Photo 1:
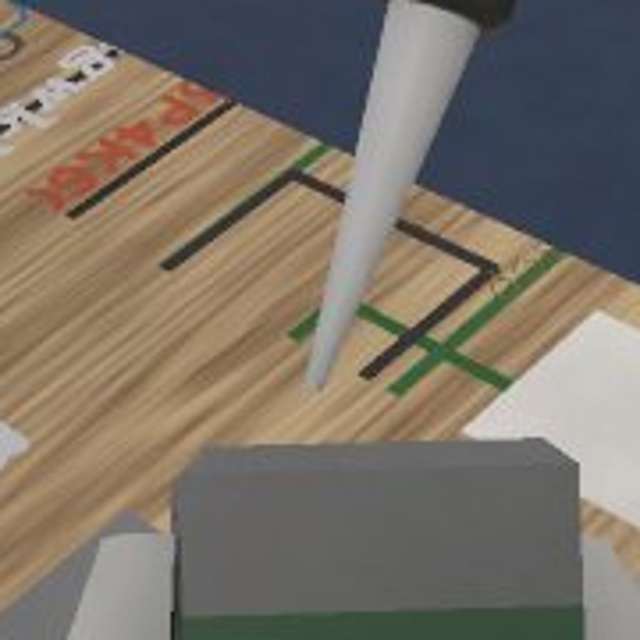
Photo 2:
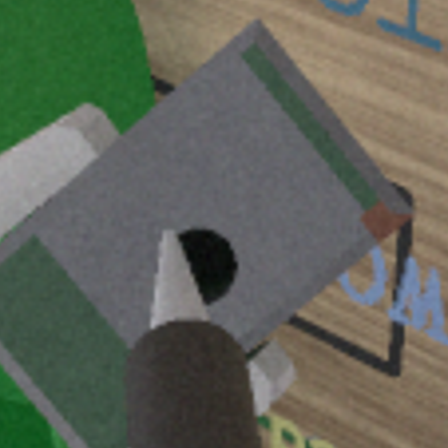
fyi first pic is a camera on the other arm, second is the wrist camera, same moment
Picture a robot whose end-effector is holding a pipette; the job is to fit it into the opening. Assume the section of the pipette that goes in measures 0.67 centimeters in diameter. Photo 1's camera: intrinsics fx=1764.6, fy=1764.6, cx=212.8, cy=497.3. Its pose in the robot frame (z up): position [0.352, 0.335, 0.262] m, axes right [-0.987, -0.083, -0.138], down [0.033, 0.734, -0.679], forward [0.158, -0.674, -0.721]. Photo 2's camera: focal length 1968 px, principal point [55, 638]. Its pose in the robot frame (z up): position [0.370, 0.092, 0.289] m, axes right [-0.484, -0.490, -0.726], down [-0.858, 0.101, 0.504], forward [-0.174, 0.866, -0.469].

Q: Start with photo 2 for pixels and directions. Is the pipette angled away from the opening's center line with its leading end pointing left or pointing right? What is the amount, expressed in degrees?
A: left, 6.0 degrees
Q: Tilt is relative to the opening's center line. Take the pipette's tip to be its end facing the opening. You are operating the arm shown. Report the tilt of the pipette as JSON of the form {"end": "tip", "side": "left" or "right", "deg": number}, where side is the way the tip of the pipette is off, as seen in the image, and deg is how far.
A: {"end": "tip", "side": "left", "deg": 6.0}
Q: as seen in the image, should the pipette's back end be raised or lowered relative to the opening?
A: it should be raised.
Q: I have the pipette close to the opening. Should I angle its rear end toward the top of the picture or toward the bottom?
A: Top
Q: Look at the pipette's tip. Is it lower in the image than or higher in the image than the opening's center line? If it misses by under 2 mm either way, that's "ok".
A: higher
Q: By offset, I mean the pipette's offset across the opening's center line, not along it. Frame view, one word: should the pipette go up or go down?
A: down
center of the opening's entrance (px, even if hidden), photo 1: [372, 458]
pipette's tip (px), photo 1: [313, 388]
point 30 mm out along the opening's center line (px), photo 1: [359, 43]
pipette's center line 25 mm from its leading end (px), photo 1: [423, 49]
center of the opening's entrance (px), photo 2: [198, 267]
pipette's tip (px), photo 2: [169, 236]
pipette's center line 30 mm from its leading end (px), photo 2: [187, 384]
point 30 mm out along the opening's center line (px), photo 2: [183, 294]
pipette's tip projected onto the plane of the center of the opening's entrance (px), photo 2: [172, 232]
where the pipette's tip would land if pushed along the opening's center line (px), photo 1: [315, 460]
